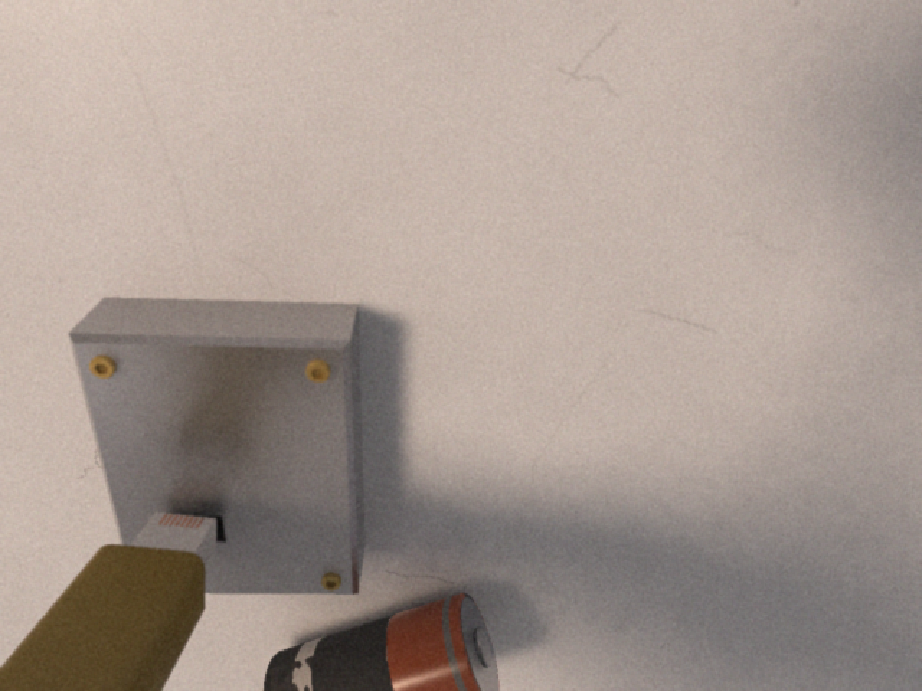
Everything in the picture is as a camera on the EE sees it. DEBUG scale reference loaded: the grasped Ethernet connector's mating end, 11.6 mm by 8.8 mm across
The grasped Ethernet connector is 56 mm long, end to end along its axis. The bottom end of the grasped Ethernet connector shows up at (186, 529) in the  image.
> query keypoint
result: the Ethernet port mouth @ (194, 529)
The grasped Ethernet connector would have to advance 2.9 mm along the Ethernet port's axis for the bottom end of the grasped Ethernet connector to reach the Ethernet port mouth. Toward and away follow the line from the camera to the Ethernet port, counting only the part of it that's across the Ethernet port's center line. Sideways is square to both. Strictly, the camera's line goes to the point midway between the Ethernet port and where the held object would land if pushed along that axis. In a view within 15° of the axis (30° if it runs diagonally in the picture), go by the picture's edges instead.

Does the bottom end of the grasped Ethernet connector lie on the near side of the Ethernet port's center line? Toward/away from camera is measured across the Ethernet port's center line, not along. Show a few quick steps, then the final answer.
Leading end at (186, 529), Ethernet port at (194, 529)
Gap along the axis ≈ 2.9 mm
Pushed straight in, it lands at (191, 519)
Its miss has a component of 8.5 px to the near side
Scale that way ≈ 3.77 px/mm
Offset = 8.5 / 3.77 = 2.3 mm
Answer: Yes
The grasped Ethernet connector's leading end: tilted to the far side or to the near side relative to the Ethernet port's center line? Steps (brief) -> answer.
If it were straight, the grasped Ethernet connector would be seen about 46° from end-on
It's seen about 40° from end-on
Its tail end leans 46 - 40 = 6° to the near side, so its leading end points to the far side
Answer: Far side
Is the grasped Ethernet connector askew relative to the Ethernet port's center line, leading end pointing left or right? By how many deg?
6° right
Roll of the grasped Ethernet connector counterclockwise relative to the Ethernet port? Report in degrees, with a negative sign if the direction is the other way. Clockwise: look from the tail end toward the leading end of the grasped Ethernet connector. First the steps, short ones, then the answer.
Across its leading end, its midline runs from (156, 526) to (216, 532)
Matched to the Ethernet port, that would run from (156, 528) to (216, 530)
So it's rolled about 4° clockwise
Answer: -4
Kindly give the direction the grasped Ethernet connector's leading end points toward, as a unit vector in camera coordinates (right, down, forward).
[0.01, -0.33, 0.94]
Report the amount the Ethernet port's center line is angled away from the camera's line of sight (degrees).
46
